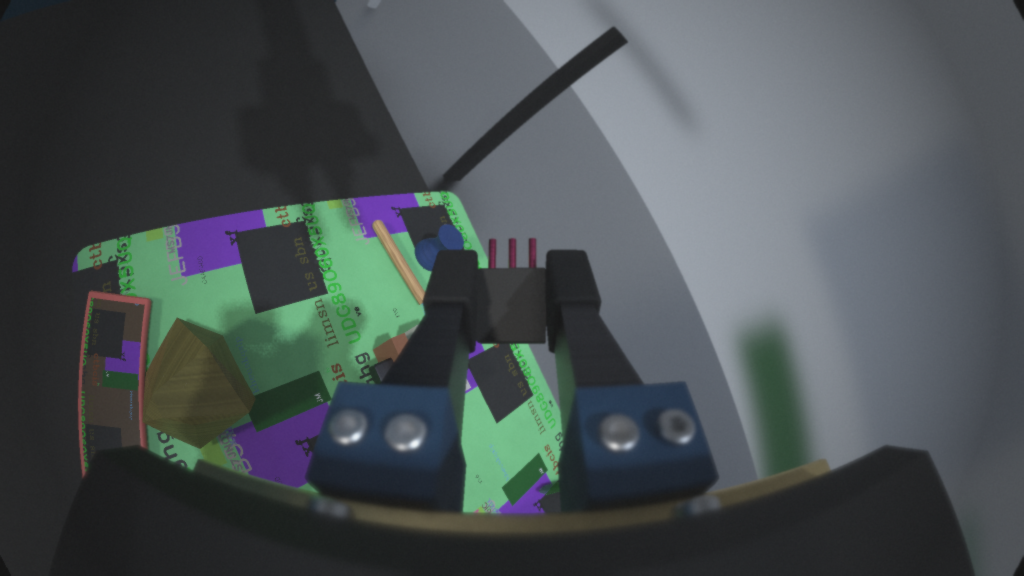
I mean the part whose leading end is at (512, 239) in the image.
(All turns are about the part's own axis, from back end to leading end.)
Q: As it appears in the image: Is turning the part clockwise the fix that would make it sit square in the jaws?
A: Yes

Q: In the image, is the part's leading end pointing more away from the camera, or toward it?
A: Away

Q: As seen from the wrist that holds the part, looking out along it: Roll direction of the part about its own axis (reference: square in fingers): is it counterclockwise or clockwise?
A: Counterclockwise
